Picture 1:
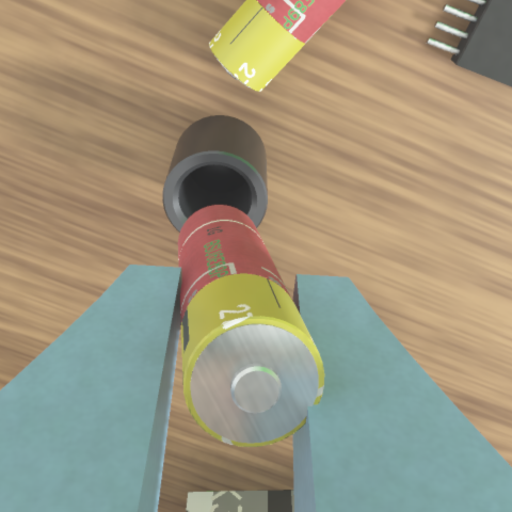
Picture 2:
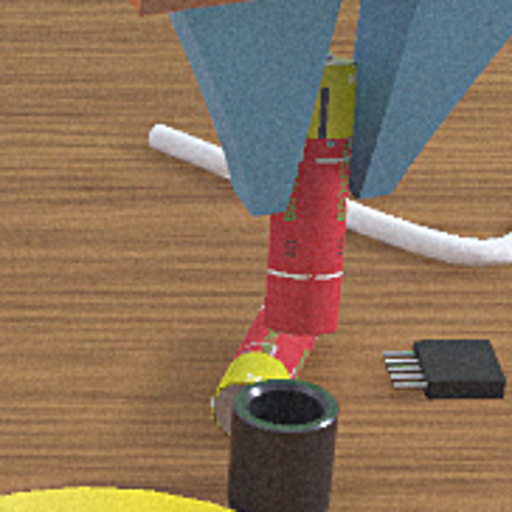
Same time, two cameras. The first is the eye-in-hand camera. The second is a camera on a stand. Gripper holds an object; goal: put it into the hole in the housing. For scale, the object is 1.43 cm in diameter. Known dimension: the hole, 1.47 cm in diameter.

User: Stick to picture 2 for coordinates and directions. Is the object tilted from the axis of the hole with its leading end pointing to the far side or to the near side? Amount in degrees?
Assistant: 15° to the near side

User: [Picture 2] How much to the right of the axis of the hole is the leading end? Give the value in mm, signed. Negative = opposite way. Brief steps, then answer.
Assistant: Leading end at [300, 328], hole at [285, 403]
Gap along the axis ≈ 16.5 mm
Pushed straight in, it lands at [294, 402]
Its miss has a component of 8.2 px right
Scale that way ≈ 5.1 px/mm
Offset = 8.2 / 5.1 = 1.6 mm
Final answer: 1.6
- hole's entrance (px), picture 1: [214, 200]
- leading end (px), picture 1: [218, 244]
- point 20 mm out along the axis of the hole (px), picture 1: [207, 252]
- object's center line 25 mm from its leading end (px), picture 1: [231, 295]
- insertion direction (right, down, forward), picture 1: [0.05, -0.42, 0.90]
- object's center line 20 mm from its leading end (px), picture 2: [307, 223]
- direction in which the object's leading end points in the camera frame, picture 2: [-0.02, 0.93, 0.37]
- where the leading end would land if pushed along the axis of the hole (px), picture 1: [223, 202]

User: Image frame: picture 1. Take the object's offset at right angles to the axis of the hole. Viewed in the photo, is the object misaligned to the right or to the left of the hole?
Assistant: Right

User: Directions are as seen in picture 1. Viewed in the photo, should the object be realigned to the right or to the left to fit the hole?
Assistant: Left
